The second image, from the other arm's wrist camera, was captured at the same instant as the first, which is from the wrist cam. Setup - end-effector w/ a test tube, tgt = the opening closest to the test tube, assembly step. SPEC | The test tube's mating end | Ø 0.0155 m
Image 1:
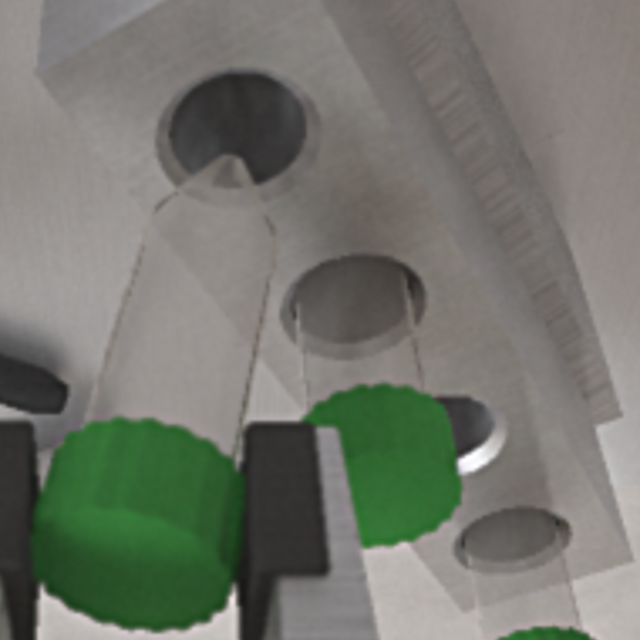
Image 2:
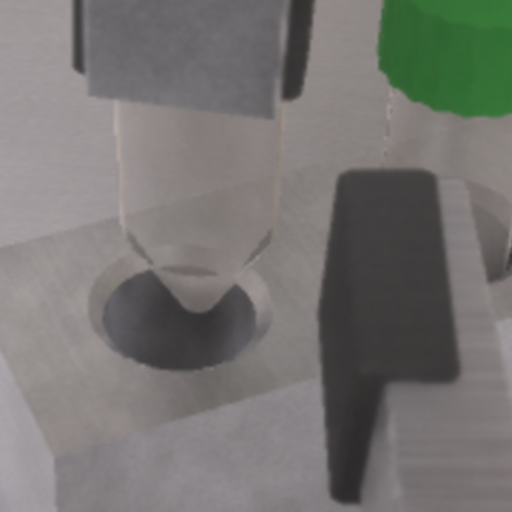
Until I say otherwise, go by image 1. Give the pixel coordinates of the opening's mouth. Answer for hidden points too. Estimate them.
(238, 141)
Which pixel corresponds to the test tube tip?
(229, 168)
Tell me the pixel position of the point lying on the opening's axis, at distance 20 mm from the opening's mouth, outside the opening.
(246, 252)
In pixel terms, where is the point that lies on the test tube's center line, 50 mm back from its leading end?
(148, 490)
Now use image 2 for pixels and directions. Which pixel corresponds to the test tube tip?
(198, 297)
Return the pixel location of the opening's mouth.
(180, 305)
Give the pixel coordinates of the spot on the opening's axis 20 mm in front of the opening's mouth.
(184, 157)
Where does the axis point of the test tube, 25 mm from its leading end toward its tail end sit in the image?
(199, 139)
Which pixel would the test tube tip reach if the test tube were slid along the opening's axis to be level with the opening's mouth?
(197, 314)
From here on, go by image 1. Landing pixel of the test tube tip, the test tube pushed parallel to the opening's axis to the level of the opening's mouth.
(228, 155)
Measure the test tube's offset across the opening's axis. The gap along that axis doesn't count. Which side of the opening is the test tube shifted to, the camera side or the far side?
The far side, 1.9 mm.
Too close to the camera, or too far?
Too far.
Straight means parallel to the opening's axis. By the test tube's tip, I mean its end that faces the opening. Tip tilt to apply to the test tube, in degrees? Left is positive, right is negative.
+11°
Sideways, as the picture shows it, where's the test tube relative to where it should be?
Too far left
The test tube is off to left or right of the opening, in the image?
Left
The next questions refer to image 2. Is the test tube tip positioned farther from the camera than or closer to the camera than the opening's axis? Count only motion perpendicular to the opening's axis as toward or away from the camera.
closer
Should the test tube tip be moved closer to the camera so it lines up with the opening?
no
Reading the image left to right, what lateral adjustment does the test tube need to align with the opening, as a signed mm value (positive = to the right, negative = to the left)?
-1.9 mm
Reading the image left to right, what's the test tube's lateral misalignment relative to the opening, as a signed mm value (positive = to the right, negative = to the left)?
+1.9 mm
